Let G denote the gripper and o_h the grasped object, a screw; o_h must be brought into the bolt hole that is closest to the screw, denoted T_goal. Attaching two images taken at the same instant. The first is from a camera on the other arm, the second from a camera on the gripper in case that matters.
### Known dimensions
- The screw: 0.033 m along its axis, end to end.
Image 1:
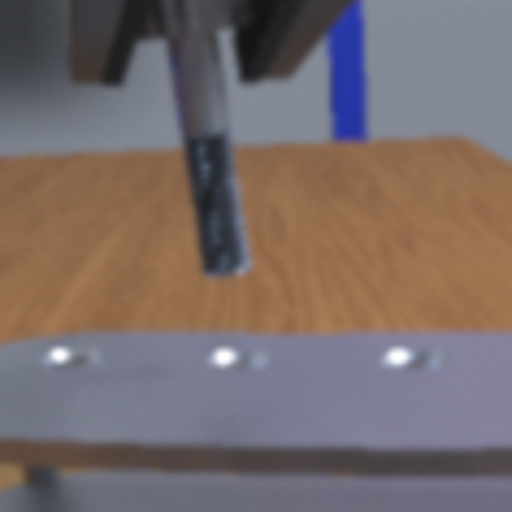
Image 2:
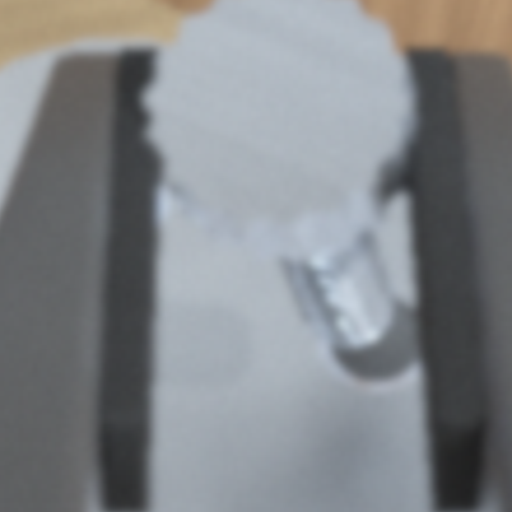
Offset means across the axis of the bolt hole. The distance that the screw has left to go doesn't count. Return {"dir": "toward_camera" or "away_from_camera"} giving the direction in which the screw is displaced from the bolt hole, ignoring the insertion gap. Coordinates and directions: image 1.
{"dir": "toward_camera"}

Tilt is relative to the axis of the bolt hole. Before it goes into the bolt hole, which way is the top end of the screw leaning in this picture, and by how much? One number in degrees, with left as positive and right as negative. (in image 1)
6°

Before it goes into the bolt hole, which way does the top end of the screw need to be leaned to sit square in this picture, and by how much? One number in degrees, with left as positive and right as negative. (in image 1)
-6°

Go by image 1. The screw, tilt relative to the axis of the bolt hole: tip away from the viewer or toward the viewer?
Away

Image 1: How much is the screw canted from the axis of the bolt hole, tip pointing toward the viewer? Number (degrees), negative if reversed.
-3
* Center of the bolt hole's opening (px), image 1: (241, 359)
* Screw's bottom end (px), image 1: (226, 270)
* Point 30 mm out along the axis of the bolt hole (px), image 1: (229, 103)
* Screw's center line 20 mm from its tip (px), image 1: (200, 97)
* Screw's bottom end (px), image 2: (347, 304)
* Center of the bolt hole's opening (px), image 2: (376, 333)
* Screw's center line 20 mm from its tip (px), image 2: (307, 189)
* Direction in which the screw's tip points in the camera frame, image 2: [0.15, 0.41, 0.90]
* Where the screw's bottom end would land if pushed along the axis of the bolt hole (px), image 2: (348, 363)
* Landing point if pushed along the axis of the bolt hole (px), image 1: (231, 365)
